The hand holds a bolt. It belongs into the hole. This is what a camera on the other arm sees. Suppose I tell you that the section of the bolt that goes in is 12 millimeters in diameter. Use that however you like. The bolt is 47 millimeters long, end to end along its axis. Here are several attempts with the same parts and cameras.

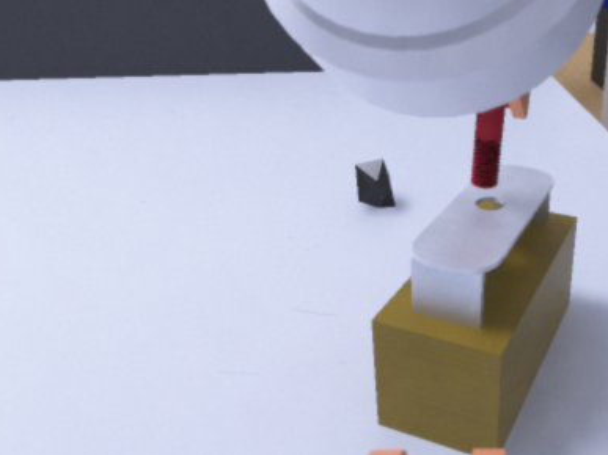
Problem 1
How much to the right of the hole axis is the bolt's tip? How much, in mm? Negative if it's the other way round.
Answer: -2.8
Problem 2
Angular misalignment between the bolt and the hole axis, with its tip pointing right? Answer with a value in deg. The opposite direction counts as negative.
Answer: -3.5
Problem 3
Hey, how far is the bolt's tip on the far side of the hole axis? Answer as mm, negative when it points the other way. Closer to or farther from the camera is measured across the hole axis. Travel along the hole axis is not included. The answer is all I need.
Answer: +1.8
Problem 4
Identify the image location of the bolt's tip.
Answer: (484, 183)

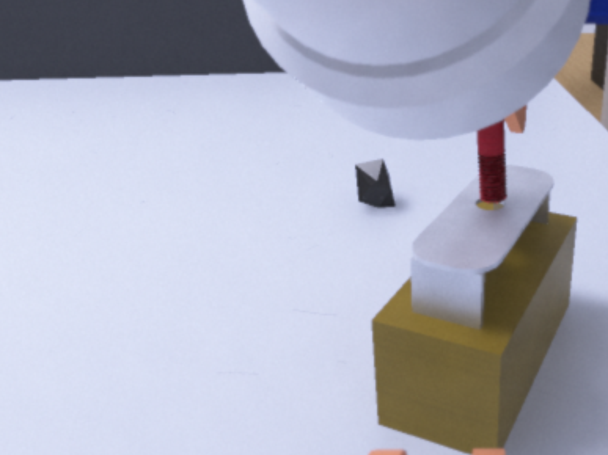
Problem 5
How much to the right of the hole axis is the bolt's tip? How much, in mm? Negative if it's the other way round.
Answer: +1.3
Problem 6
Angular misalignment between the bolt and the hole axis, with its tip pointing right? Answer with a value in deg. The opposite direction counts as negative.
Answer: +3.9
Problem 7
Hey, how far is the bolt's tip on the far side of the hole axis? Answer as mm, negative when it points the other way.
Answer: +1.6
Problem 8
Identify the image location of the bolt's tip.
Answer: (493, 197)

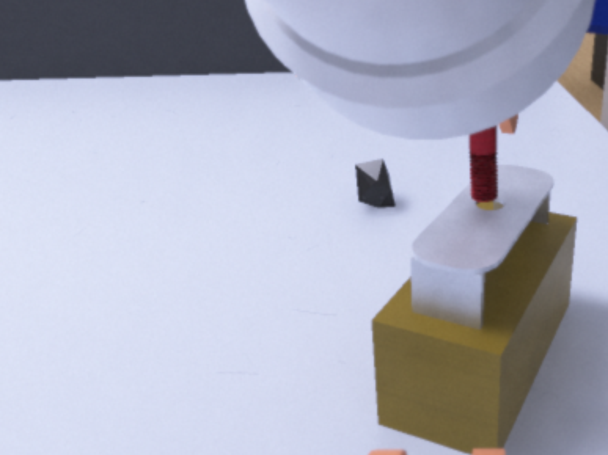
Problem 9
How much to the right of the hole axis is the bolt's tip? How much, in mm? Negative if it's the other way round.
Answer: -2.6
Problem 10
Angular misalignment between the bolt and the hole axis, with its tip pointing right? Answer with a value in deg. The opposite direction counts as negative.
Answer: +2.6
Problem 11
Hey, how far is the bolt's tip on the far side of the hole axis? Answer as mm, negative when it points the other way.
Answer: +0.6
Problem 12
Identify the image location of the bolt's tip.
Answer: (484, 196)

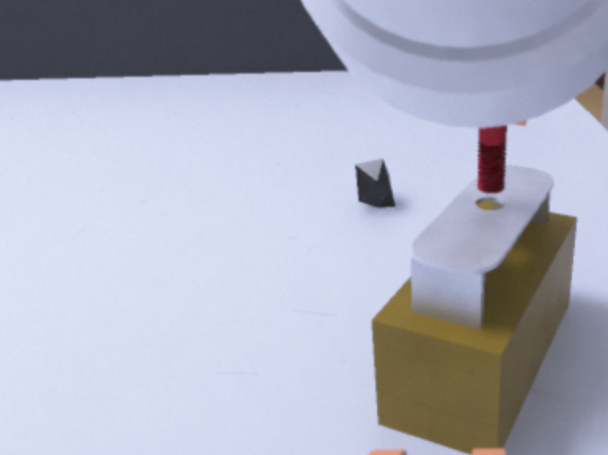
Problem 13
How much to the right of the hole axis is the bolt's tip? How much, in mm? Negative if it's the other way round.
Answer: +0.1
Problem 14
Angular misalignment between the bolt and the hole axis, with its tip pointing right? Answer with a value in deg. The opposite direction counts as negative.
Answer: 0.0
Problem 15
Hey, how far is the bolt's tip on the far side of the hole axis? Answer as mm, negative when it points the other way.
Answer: -1.7
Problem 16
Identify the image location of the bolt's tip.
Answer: (491, 188)

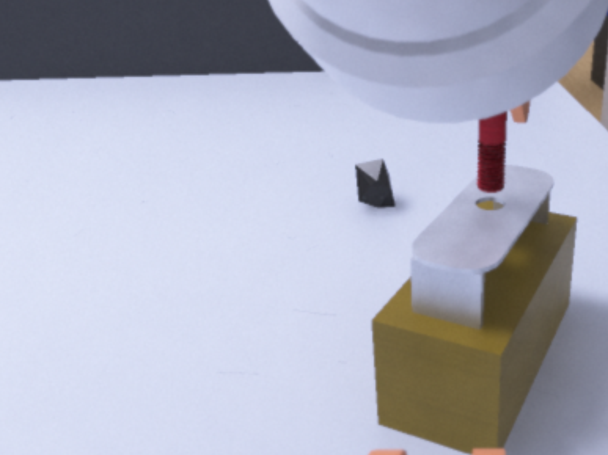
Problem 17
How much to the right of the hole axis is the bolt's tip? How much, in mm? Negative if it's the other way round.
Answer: 0.0
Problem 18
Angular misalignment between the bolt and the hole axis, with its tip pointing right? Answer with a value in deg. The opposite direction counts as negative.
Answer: 0.0
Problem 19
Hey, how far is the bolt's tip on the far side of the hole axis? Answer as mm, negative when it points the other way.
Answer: 0.0
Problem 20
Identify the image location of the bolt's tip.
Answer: (490, 187)

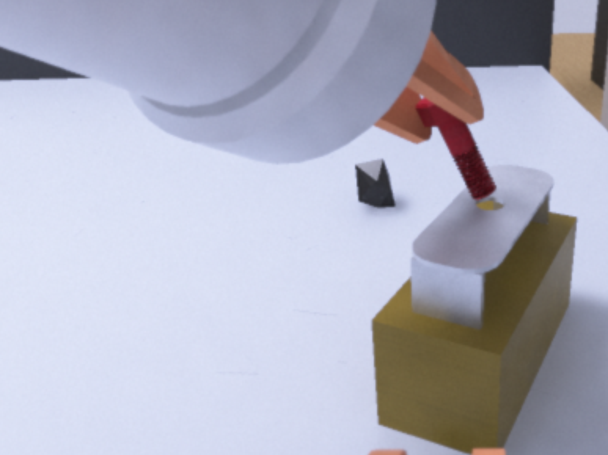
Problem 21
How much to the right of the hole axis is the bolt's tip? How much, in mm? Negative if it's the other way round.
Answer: -2.6
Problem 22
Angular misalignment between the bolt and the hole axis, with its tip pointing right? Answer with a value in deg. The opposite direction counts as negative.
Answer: +25.1
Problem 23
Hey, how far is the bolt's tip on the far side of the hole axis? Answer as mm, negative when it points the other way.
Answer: +1.0
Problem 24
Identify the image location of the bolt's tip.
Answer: (484, 193)

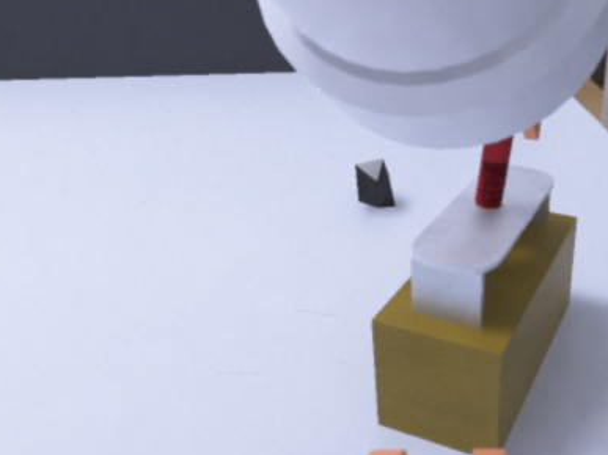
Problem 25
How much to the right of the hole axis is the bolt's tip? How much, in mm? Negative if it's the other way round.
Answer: -0.9
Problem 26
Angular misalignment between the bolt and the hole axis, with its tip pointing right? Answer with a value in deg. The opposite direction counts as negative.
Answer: -6.8
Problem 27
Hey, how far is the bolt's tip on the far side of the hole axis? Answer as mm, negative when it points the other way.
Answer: -4.3
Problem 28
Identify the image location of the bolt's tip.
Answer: (488, 203)

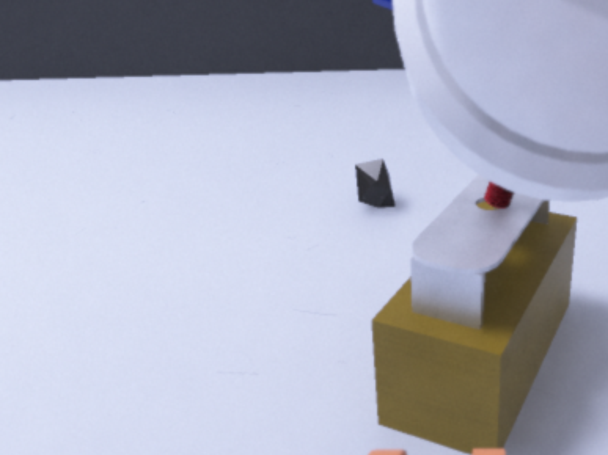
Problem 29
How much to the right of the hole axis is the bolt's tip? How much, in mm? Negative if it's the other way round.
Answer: +2.8
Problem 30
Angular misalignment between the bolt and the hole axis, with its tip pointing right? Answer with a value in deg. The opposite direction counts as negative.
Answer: -16.0
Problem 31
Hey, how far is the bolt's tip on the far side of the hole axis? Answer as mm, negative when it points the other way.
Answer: -1.0
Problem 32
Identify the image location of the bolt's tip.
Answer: (496, 201)
